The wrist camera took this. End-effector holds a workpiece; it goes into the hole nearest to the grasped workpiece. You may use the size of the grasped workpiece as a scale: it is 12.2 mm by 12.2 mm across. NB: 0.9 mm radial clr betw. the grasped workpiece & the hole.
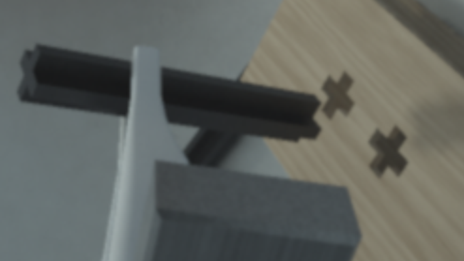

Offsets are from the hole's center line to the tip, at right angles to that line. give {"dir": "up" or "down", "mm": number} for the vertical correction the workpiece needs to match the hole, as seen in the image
{"dir": "down", "mm": 5.0}
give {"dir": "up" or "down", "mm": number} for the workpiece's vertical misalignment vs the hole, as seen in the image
{"dir": "up", "mm": 5.0}
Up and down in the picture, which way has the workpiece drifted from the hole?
Up
